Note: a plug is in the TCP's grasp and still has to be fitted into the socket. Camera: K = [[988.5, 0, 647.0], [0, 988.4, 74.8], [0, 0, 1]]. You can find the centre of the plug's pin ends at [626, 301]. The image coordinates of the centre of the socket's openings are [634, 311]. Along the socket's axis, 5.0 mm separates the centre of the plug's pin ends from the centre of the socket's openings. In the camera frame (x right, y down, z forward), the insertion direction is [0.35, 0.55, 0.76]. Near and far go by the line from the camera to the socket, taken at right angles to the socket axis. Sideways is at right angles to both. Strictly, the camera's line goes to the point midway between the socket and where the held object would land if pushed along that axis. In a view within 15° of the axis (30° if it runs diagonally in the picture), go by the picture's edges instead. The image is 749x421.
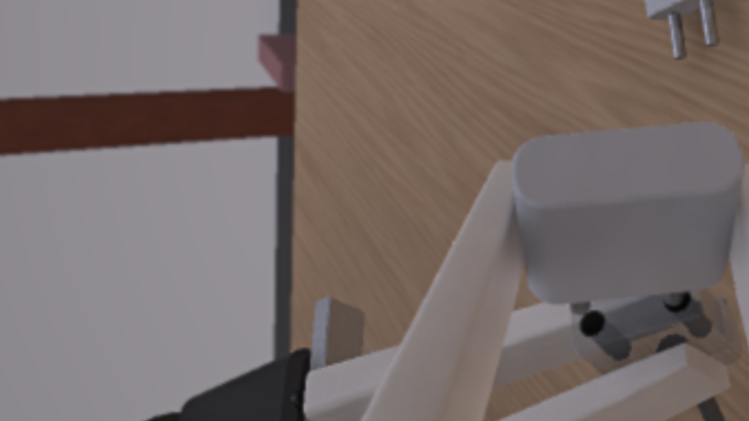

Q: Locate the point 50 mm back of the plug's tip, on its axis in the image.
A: [628, 163]
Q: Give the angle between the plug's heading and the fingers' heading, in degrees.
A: 61 deg
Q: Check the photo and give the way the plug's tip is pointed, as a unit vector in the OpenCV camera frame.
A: [-0.02, 0.63, 0.78]
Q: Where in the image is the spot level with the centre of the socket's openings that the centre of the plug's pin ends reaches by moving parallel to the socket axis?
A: [635, 310]
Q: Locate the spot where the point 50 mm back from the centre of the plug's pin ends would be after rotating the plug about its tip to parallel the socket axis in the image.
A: [515, 186]
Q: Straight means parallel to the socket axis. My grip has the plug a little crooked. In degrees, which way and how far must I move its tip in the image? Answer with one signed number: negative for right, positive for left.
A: -18°
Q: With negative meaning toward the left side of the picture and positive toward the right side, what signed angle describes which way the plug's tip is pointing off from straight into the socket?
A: -18°
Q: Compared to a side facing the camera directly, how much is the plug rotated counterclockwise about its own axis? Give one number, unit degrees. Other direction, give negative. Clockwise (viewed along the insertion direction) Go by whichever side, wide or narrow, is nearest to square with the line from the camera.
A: 7
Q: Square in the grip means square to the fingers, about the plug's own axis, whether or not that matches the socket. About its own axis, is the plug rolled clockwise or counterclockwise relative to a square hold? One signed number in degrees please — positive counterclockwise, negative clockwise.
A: 7
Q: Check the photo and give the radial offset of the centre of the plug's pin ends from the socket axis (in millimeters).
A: 0.3 mm
